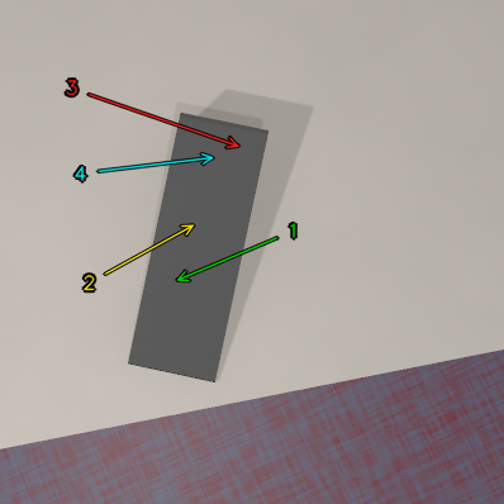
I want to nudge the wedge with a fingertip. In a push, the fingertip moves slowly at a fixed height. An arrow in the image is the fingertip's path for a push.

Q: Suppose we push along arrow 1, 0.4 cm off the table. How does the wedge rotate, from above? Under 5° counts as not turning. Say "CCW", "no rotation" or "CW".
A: CW
